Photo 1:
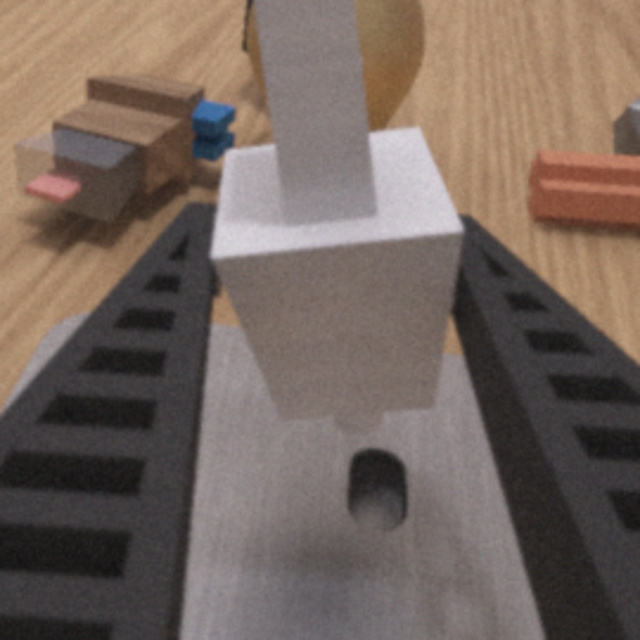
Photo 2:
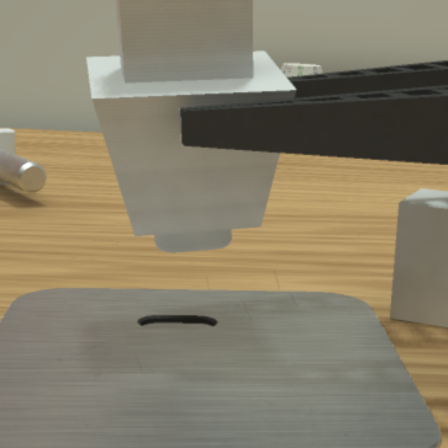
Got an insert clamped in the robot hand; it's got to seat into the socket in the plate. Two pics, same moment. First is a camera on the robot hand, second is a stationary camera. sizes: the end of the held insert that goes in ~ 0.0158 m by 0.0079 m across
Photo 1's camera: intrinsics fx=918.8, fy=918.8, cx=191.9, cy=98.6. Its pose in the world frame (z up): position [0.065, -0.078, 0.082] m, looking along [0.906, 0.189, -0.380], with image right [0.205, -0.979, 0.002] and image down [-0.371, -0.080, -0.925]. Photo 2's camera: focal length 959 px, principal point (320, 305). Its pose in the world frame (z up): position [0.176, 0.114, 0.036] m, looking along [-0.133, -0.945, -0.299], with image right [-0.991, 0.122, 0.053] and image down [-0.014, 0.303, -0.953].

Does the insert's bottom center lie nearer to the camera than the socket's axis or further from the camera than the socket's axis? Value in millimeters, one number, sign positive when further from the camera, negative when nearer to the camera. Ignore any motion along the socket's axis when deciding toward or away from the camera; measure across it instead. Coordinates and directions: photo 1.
-3.3
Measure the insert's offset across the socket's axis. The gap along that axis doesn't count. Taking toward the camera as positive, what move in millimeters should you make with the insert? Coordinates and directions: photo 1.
-3.3 mm
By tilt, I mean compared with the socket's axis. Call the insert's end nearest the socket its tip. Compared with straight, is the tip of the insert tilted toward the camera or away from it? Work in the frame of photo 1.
The tip is tilted 3° toward the camera.
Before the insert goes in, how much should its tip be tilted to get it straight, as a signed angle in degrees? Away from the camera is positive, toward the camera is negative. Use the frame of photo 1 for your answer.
+3°
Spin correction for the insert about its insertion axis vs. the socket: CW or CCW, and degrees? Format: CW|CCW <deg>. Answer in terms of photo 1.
CW 7
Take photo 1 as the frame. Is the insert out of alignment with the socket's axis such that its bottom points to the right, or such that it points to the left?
Right
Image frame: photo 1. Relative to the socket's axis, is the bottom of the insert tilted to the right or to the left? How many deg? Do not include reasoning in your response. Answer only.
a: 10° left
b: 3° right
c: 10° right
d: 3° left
c
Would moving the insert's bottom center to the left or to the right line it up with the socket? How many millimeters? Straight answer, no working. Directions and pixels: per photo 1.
Right, 4.5 mm
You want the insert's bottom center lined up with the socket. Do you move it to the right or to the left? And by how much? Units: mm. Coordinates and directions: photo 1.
Right, 4.5 mm
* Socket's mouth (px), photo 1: (377, 486)
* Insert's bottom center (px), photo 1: (355, 402)
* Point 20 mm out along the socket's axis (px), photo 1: (387, 384)
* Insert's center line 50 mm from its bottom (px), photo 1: (314, 82)
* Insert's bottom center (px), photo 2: (193, 243)
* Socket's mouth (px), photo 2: (177, 321)
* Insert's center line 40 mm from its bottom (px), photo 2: (185, 47)
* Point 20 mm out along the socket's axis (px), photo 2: (178, 231)
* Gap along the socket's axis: 18.6 mm
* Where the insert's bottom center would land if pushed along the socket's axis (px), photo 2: (192, 328)
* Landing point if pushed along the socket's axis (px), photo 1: (347, 497)
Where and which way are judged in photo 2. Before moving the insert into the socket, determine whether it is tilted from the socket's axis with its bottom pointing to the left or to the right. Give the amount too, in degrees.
Right, 3°
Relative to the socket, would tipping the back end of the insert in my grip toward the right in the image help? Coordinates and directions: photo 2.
Yes
